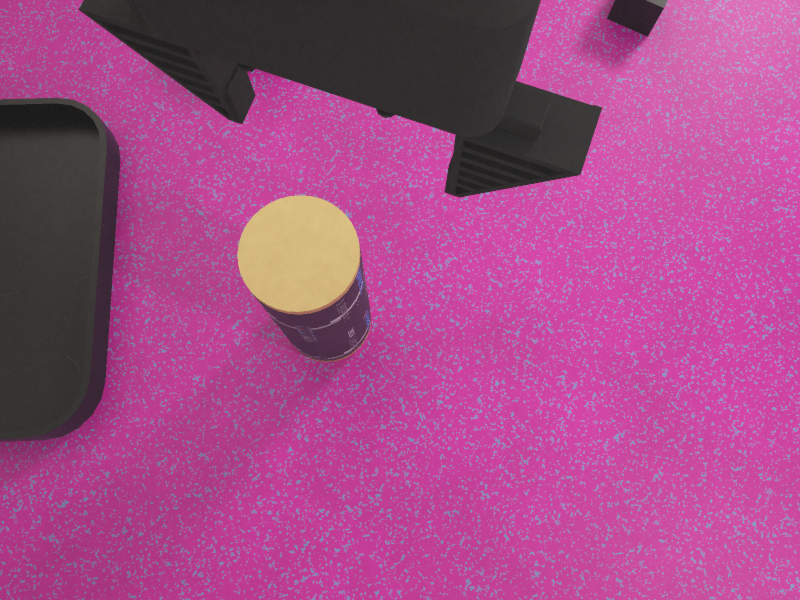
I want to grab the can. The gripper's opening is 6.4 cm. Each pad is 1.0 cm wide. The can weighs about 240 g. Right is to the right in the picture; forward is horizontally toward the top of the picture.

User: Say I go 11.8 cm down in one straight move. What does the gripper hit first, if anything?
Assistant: The can
